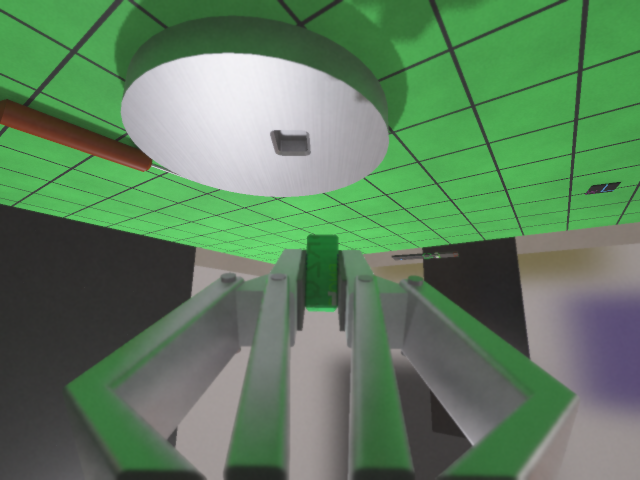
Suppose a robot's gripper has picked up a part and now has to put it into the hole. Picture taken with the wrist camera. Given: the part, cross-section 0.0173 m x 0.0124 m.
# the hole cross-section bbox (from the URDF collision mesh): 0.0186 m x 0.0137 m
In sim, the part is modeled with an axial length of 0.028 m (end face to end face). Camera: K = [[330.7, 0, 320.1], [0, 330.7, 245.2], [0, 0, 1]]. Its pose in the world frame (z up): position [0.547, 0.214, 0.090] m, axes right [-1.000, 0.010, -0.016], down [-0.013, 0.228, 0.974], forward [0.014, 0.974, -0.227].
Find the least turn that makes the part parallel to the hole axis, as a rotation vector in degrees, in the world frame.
[-3, -1, 0]
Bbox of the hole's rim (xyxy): [272, 131, 307, 154]
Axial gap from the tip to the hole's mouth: 43 mm

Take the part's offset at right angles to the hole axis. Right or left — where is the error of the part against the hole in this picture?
Right

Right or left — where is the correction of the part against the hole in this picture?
Left
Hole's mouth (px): [291, 143]

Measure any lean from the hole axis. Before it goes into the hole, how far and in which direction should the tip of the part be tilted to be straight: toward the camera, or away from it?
3° toward the camera
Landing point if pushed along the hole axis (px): [324, 146]
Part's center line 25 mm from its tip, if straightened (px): [321, 301]

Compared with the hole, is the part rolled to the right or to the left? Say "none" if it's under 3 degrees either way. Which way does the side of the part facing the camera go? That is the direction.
none
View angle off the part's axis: 73 degrees

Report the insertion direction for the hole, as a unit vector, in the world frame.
[0.00, 0.00, -1.00]

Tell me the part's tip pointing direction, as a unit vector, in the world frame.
[-0.01, 0.05, -1.00]
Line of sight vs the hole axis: 60 degrees
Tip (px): [322, 240]
